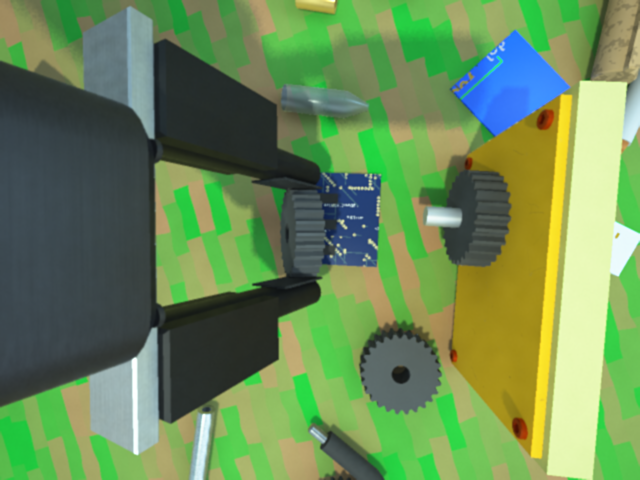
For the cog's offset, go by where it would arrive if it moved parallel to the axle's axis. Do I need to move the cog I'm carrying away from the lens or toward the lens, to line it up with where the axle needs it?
I need to move it toward the lens.
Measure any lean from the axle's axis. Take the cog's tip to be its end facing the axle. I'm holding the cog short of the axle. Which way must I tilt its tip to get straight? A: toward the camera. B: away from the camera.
A
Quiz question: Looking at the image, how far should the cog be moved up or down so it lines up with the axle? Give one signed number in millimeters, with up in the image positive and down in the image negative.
+11.2 mm
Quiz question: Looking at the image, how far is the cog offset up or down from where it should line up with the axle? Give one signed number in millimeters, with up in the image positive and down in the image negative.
-11.2 mm
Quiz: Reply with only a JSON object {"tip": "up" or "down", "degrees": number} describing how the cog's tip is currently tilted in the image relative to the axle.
{"tip": "up", "degrees": 3}
